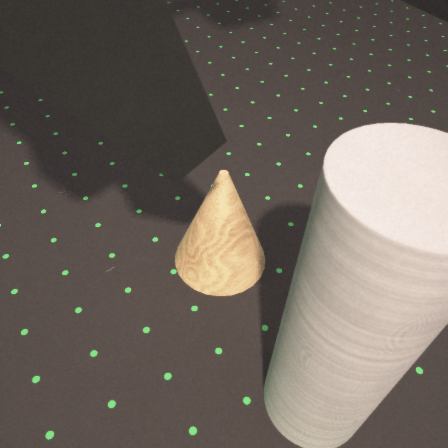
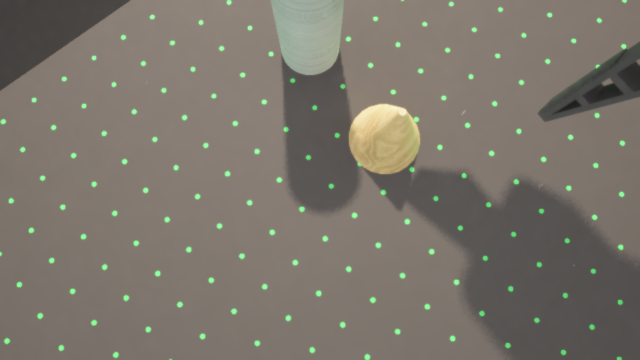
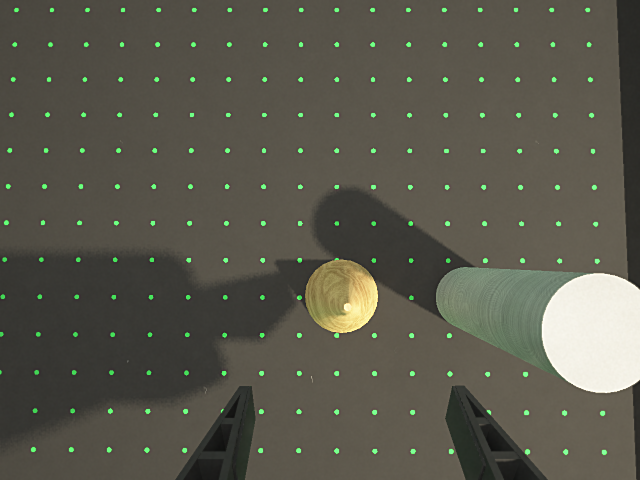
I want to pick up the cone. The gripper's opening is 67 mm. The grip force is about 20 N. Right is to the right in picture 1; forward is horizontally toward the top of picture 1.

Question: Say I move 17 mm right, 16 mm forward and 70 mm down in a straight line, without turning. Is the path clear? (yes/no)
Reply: yes
